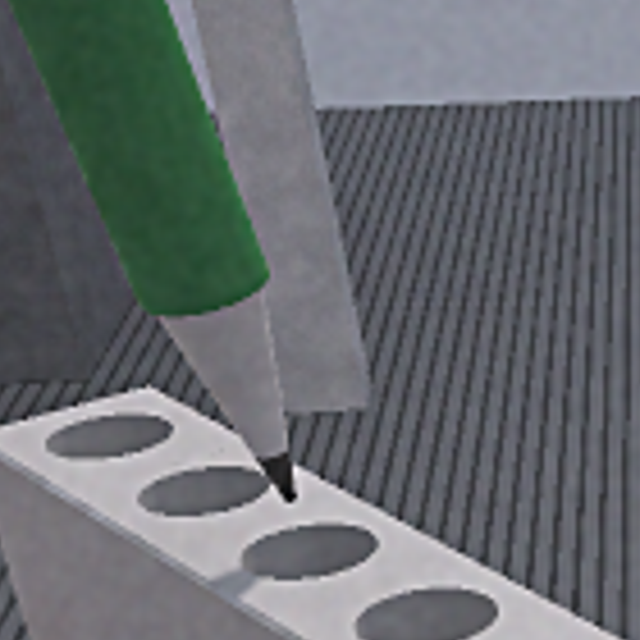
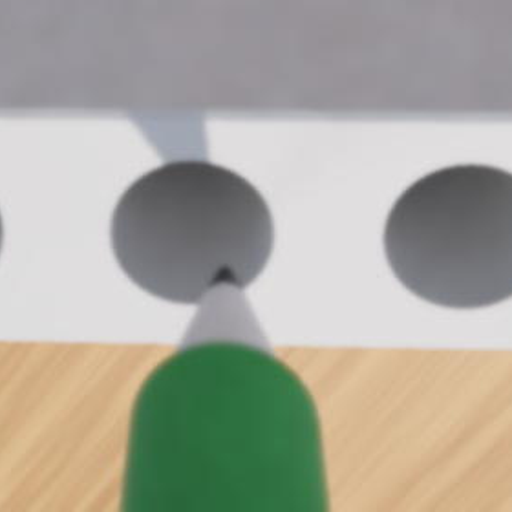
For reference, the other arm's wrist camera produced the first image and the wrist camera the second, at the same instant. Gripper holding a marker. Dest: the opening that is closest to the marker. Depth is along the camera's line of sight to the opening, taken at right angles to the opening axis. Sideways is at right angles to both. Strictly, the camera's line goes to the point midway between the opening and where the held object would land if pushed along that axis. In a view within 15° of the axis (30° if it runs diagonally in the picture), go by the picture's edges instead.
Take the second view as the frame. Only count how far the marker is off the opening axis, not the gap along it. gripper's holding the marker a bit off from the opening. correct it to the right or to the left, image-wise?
to the left

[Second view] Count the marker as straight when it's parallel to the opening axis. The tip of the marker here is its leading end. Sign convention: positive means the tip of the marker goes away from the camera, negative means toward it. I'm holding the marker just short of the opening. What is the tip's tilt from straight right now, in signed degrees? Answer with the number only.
10

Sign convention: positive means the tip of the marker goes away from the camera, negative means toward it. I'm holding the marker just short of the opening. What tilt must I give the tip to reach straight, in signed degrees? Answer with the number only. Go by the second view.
-10

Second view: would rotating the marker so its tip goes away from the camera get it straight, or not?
no

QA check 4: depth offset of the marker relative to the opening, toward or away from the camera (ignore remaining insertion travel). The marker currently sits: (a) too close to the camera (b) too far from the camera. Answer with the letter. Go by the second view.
b

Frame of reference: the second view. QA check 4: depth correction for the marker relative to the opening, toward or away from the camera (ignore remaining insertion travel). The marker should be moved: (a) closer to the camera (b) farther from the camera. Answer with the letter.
a

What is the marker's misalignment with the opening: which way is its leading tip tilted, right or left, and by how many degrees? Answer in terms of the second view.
Right, 2 degrees

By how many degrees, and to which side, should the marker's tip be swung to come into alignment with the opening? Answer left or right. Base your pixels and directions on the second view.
2 degrees, left
